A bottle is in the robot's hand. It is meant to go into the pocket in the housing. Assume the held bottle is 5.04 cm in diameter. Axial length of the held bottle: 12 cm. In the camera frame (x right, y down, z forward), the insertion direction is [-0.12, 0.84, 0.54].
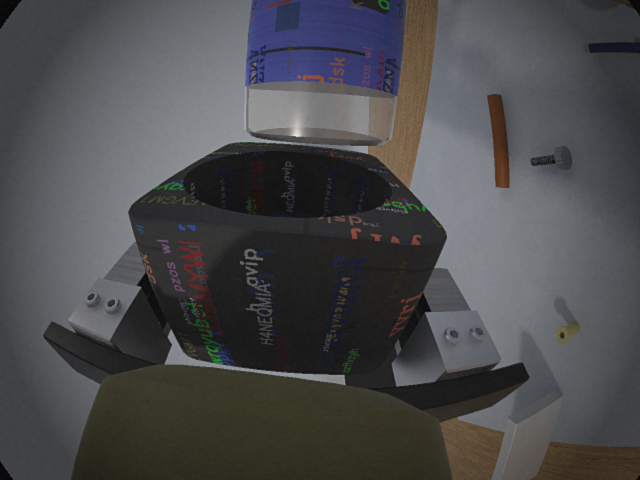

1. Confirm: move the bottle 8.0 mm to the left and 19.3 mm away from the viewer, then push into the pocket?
Not yet. That move goes the wrong way. Tilt the bottle's rear end 3° to the right, pivoting on its leading end. Shift the bottle 8.0 mm to the left and 19.3 mm toward the viewer. Then slide it straight in.

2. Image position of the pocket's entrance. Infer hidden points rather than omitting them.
(288, 171)

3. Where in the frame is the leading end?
(318, 134)

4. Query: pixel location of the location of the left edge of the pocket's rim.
(193, 168)

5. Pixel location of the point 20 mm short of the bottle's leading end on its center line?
(322, 78)

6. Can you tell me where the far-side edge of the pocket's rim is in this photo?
(294, 151)

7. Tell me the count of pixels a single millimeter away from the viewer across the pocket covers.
1.0

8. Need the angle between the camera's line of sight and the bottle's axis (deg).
83

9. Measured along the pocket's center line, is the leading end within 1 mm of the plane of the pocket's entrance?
no

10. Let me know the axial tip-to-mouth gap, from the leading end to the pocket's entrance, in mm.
9.2

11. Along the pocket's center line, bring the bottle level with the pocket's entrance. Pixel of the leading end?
(315, 159)

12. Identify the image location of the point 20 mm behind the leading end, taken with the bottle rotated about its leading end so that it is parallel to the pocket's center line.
(325, 78)

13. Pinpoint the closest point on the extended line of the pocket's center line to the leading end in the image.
(291, 139)
